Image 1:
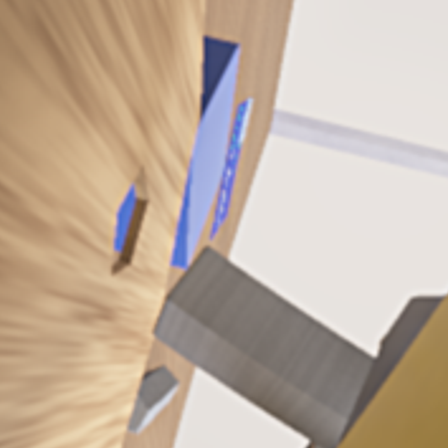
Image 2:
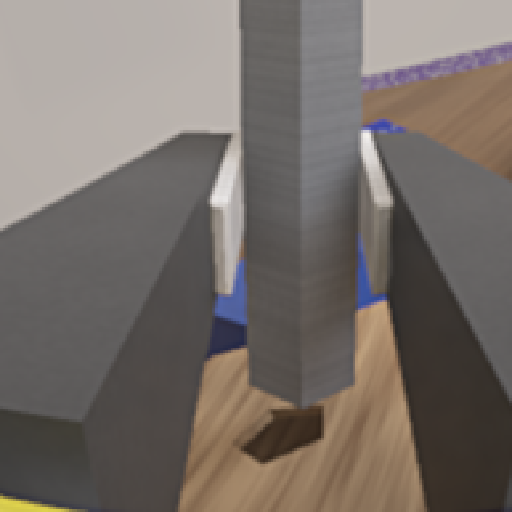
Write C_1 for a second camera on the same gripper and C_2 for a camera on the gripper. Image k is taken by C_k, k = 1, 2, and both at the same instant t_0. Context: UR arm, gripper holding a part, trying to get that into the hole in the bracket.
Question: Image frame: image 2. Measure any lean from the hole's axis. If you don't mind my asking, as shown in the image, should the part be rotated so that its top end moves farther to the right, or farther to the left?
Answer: Its top end should move 17.8° farther to the left.
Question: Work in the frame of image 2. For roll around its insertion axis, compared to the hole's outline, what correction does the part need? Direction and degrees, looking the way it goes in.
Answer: Clockwise 18.3°
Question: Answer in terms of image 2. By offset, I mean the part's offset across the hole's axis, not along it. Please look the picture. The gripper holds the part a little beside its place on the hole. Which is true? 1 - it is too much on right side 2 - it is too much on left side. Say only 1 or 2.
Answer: 1
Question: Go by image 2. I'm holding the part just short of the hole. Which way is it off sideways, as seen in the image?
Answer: Right.
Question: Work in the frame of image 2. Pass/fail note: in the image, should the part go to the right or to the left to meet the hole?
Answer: To the left
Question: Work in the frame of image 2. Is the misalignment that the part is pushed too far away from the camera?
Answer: No
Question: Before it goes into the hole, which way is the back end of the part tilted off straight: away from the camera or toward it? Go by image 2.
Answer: The back end is tilted 10.9° toward the camera.
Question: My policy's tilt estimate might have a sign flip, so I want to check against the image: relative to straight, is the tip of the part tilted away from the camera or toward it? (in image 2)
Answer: The tip is tilted away from the camera.
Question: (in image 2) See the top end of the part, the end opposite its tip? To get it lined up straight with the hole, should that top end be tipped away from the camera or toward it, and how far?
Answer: Away from the camera, 10.9 degrees.
